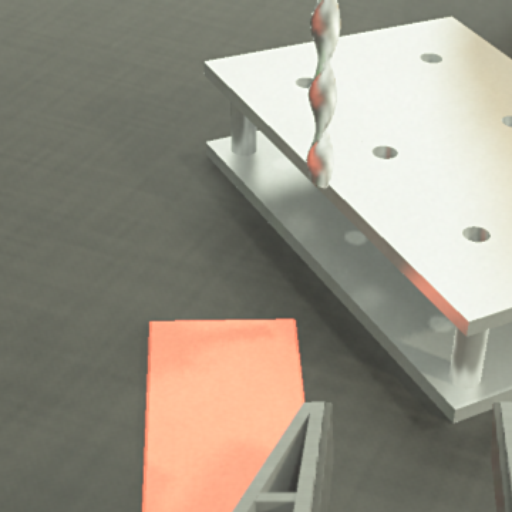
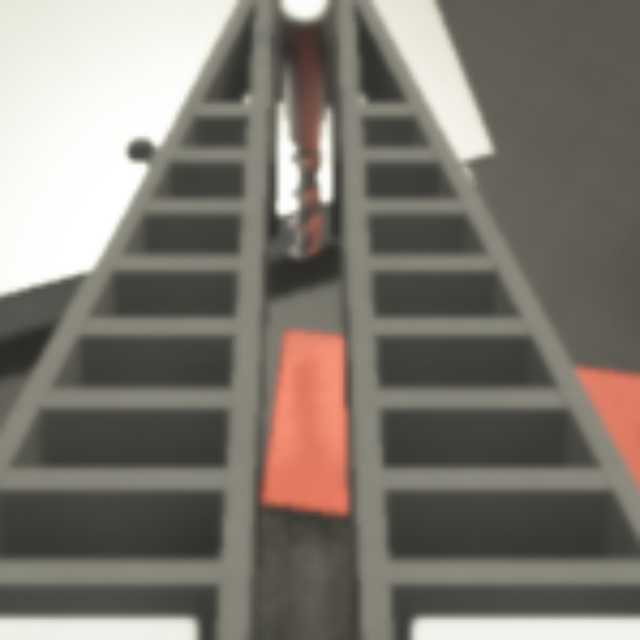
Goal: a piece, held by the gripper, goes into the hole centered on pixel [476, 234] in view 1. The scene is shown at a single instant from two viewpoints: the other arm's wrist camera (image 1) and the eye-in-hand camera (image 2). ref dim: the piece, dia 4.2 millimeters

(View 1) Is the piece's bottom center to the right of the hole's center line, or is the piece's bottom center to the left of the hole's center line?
Left
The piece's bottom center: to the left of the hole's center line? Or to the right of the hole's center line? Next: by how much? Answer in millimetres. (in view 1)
24.8 mm left
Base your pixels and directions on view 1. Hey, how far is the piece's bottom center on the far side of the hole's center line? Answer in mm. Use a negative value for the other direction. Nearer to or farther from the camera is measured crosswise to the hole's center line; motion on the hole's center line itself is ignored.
-3.4
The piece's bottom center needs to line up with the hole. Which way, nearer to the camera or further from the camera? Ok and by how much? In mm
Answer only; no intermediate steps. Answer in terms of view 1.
3.4 mm further
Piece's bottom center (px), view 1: [319, 181]
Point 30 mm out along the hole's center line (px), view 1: [503, 56]
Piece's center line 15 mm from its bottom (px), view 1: [322, 88]
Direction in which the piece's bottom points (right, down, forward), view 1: [-0.08, 0.77, 0.63]
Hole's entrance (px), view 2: [335, 96]
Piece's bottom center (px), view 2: [304, 248]
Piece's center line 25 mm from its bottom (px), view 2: [304, 176]
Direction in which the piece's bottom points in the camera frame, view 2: [0.00, 0.48, 0.88]
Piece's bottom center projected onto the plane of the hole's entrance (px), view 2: [303, 270]
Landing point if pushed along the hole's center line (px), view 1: [317, 230]
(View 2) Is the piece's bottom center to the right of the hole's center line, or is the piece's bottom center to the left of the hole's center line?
Left
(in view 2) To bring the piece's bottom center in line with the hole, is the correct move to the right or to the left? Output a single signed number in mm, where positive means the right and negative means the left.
2.4
